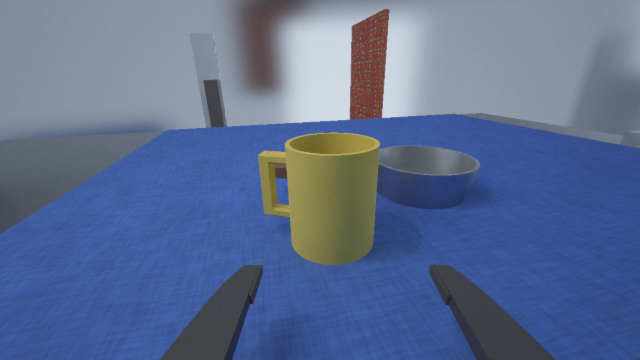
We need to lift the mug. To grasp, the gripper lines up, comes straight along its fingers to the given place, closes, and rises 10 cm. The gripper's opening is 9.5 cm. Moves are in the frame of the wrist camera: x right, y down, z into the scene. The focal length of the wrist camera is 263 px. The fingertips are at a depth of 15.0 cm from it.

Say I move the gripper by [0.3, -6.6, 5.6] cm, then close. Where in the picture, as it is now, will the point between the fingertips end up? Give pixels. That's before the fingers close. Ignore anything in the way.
[342, 160]

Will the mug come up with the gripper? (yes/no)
yes

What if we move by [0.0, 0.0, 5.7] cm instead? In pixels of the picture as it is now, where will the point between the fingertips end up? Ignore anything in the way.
[338, 244]

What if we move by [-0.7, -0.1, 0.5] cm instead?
[332, 263]

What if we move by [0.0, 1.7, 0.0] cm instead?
[345, 298]

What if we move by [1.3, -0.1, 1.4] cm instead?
[364, 259]

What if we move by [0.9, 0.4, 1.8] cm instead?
[357, 265]

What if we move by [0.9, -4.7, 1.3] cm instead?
[357, 185]
